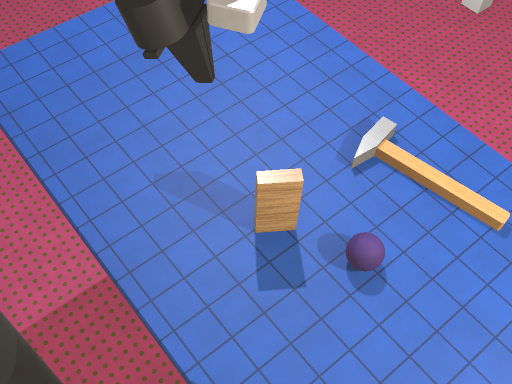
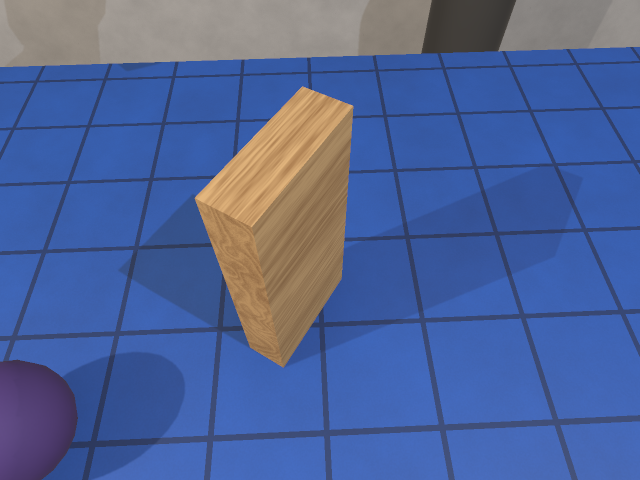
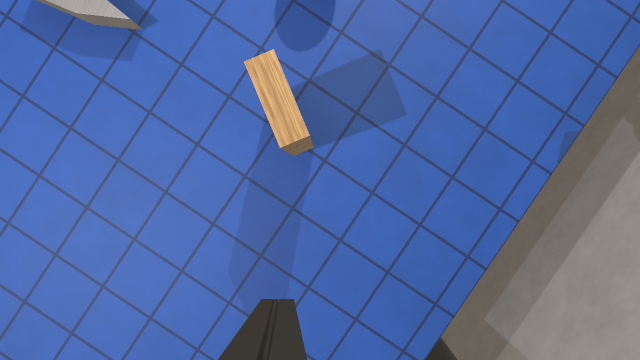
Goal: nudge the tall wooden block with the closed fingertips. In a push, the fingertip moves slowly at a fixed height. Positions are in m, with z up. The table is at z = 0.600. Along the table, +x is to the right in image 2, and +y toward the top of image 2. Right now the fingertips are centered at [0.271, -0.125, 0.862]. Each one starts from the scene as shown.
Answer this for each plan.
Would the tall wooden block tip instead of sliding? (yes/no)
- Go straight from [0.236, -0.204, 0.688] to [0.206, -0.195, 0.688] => yes
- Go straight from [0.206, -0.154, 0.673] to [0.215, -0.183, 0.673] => yes
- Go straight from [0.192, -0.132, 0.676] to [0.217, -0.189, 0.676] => yes
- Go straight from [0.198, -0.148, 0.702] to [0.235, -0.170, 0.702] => yes
